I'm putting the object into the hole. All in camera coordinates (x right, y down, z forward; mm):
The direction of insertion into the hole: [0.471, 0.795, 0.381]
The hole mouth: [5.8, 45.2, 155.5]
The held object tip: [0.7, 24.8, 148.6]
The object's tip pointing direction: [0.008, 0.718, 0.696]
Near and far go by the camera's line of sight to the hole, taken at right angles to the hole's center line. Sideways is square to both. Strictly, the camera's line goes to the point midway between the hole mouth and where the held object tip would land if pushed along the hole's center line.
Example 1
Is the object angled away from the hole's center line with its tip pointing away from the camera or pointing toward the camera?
Away

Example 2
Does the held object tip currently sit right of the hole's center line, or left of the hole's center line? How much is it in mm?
Right, 6.0 mm

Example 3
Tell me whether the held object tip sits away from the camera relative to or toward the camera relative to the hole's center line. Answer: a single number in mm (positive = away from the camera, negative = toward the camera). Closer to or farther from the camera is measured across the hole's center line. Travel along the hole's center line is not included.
0.6

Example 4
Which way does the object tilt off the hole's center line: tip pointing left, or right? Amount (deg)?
Left, 18.0°
